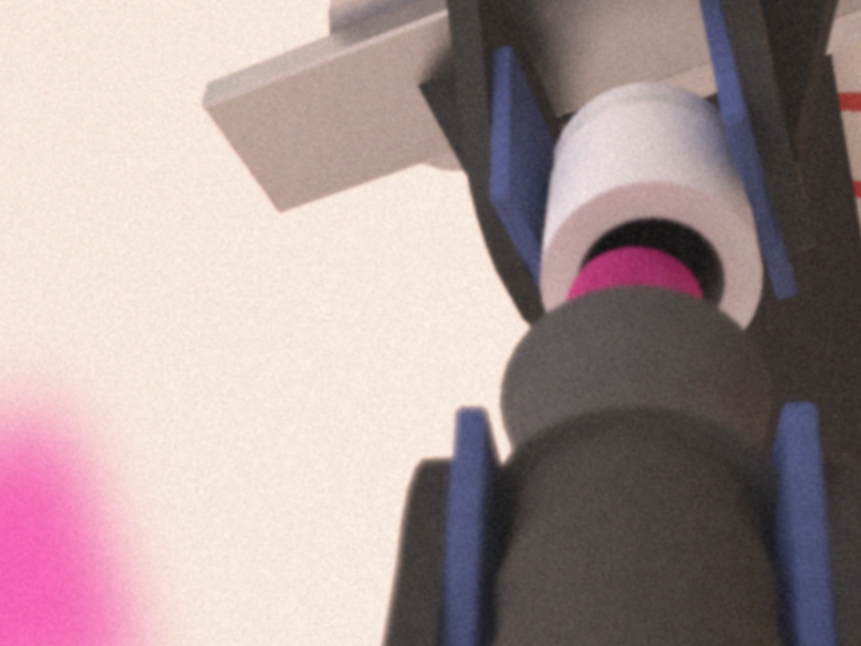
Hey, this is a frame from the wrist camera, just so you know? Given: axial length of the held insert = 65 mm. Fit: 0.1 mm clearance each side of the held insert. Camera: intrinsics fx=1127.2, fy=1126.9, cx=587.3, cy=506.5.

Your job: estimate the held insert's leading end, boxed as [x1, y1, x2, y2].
[568, 247, 699, 365]
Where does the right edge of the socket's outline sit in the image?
[719, 282]
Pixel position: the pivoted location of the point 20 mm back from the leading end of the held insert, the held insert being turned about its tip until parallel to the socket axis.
[635, 446]
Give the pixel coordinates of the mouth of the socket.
[650, 284]
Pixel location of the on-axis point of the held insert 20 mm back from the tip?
[635, 432]
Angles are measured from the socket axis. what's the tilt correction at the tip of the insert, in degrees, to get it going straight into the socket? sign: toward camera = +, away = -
+4°
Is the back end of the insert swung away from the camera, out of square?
No
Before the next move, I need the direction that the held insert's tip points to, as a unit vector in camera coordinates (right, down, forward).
[0.03, -0.62, 0.79]
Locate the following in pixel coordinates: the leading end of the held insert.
[634, 308]
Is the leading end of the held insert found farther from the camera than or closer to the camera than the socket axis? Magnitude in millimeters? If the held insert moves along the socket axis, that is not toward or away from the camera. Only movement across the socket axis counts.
0 mm
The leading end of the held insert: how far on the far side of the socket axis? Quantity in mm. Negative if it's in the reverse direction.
0
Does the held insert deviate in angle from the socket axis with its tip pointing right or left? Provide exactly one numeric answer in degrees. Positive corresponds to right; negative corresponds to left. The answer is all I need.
0
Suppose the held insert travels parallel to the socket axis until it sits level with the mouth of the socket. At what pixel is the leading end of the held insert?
[633, 287]
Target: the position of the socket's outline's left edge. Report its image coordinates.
[582, 287]
